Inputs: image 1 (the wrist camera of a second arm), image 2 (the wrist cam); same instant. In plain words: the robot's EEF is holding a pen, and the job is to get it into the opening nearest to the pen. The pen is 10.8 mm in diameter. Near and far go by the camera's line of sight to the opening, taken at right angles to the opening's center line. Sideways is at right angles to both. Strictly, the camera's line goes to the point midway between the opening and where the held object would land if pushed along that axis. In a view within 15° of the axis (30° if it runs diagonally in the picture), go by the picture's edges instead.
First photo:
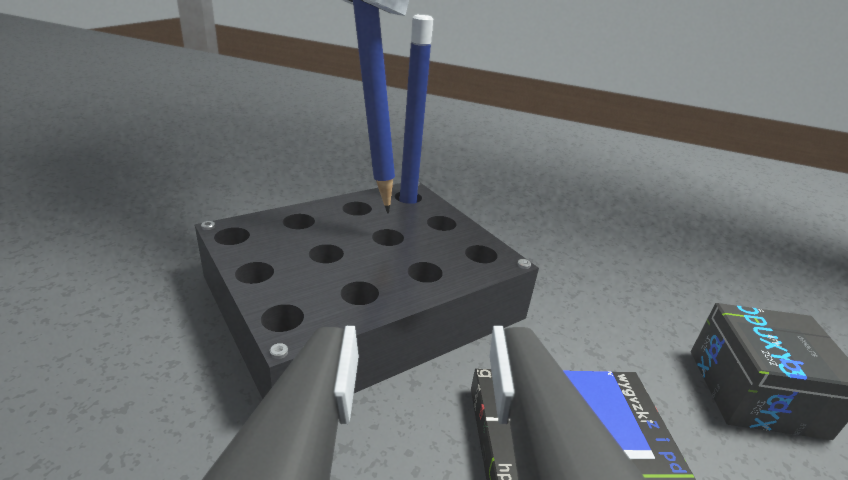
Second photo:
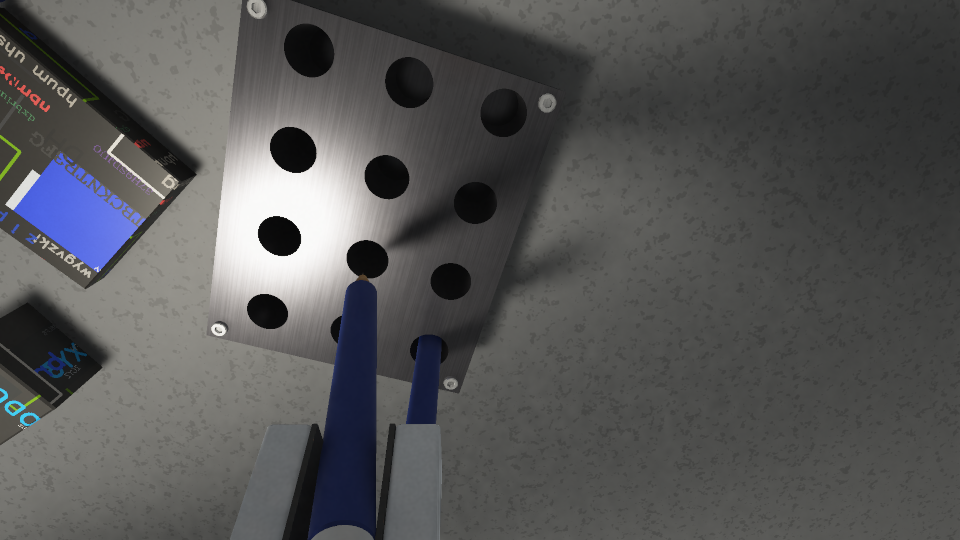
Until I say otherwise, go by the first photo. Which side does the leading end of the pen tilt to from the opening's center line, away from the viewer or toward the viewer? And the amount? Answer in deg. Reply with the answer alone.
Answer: 3.9° toward

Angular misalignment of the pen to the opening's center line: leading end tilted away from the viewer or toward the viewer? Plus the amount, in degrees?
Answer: 3.9° toward

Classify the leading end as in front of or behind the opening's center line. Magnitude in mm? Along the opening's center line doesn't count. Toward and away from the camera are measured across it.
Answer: 0 mm

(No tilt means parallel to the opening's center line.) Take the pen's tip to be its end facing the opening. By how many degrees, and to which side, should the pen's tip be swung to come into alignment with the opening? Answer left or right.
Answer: 8.6 degrees, left

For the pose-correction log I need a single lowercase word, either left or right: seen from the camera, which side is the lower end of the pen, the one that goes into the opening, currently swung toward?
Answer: right

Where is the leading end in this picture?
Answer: x=388, y=213

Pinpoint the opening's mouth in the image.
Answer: x=388, y=237

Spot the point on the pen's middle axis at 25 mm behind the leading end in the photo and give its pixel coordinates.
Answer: x=383, y=167

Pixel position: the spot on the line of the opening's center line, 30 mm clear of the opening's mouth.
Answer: x=391, y=186

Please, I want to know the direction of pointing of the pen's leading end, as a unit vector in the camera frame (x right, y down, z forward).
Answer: [0.06, 0.88, 0.47]

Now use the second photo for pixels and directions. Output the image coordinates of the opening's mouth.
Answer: x=367, y=259

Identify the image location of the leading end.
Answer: x=363, y=273

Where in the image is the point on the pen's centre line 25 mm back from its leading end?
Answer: x=360, y=300

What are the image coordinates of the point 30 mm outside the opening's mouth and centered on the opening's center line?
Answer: x=352, y=292

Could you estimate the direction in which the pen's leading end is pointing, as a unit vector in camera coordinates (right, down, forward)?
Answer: [-0.19, -0.35, 0.92]

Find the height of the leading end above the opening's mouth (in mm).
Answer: 15

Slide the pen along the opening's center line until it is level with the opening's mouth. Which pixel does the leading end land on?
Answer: x=369, y=259

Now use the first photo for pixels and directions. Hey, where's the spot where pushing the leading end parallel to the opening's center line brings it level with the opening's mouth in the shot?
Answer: x=386, y=236

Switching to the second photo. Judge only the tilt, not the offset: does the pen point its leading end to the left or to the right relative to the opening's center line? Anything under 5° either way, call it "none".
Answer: Left

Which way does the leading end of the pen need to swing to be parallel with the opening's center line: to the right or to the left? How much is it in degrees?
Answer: 6.8° right

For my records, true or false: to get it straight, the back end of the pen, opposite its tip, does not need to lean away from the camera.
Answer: False
